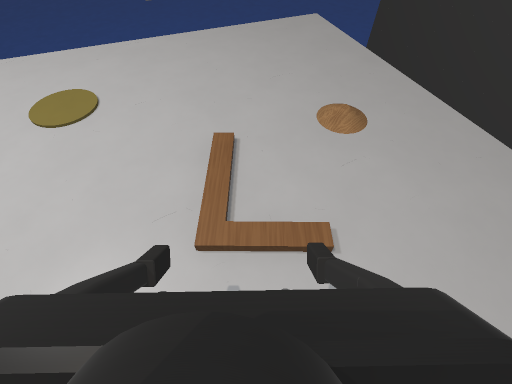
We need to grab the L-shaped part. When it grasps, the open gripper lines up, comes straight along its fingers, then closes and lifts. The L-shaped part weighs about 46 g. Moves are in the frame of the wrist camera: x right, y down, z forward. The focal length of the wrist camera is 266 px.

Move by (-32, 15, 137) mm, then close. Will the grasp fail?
Yes.

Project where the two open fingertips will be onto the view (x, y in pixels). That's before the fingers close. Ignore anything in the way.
(181, 239) and (251, 238)

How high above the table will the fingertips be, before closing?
-18 mm

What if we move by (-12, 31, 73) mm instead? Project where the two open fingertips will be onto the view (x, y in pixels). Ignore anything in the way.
(184, 272) and (275, 270)

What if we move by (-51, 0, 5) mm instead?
(82, 253) and (214, 251)

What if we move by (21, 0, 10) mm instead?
(212, 252) and (340, 250)

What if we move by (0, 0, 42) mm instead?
(189, 241) and (295, 239)

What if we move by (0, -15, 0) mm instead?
(170, 229) and (306, 226)

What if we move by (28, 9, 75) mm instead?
(233, 244) and (323, 243)

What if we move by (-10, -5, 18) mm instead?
(163, 240) and (285, 238)

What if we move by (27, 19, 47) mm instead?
(229, 267) and (332, 265)
